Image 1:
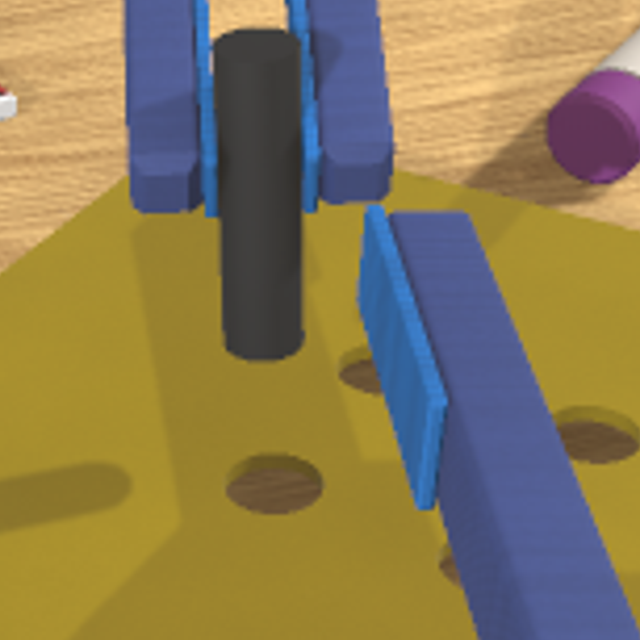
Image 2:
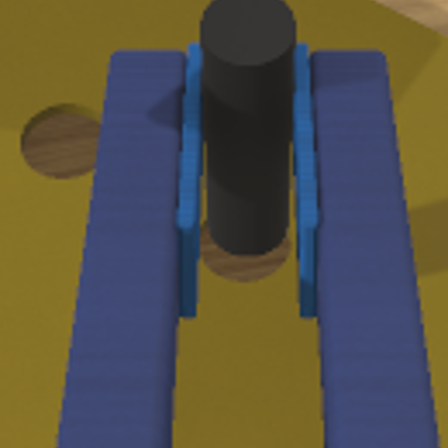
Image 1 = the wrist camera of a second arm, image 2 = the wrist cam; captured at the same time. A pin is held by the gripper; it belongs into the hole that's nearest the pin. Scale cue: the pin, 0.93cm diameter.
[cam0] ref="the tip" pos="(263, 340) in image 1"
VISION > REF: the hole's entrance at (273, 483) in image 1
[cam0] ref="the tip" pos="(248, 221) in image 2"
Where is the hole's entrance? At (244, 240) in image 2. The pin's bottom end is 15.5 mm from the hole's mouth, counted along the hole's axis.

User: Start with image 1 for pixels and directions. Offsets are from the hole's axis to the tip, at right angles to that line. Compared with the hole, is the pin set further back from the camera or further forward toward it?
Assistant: Further back
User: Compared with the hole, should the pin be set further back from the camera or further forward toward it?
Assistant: Further forward
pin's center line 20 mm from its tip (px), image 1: (259, 186)
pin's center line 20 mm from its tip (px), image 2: (248, 124)
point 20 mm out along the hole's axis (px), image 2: (241, 149)
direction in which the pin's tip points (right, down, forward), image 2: [0.00, 0.55, 0.84]
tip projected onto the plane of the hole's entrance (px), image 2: (249, 289)
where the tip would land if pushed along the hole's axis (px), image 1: (264, 448)
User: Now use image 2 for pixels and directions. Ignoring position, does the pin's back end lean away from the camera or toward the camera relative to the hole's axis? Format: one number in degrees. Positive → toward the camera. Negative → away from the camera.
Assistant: +1.3
